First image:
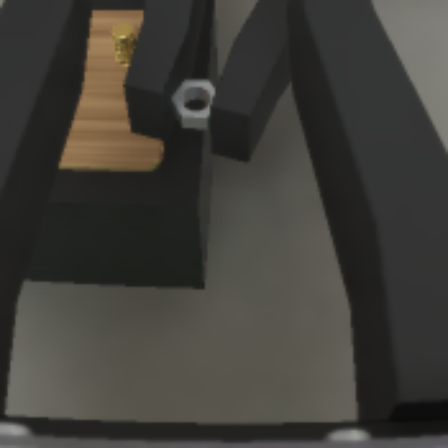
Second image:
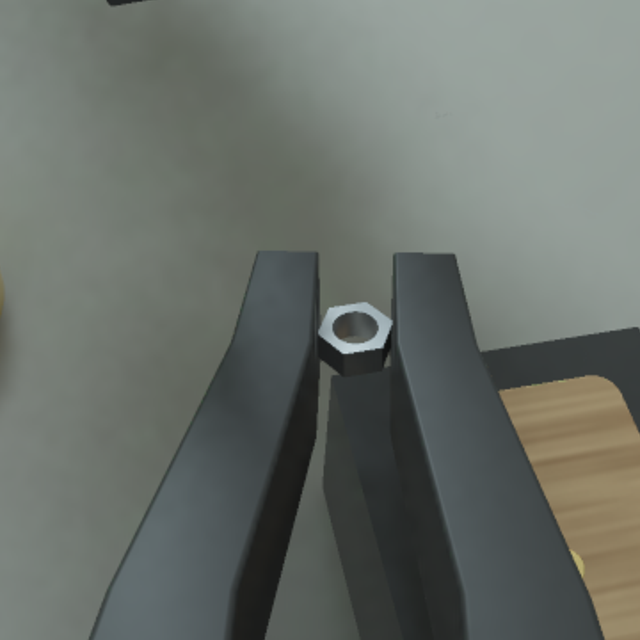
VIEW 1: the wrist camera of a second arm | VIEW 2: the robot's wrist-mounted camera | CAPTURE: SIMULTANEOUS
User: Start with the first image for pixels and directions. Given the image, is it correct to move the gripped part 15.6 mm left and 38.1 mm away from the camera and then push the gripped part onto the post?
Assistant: No. Tilt the gripped part's rear end 9 deg away from the camera, pivoting on its leading end. Then make that move, and push it straight on.
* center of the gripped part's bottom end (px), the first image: x=196, y=111
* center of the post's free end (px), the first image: x=122, y=30
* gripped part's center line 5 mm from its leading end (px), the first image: x=196, y=99
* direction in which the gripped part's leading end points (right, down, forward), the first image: [0.04, 0.64, 0.77]
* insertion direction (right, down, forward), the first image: [0.05, 0.75, 0.66]
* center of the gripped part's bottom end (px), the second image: x=355, y=352
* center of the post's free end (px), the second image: x=564, y=566
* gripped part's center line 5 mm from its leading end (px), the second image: x=355, y=327
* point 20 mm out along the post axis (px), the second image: x=599, y=495
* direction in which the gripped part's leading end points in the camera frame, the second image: [0.00, 0.72, 0.70]
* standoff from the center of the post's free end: 8.5 mm
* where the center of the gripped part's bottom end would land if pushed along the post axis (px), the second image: x=351, y=385
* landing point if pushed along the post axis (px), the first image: x=198, y=135
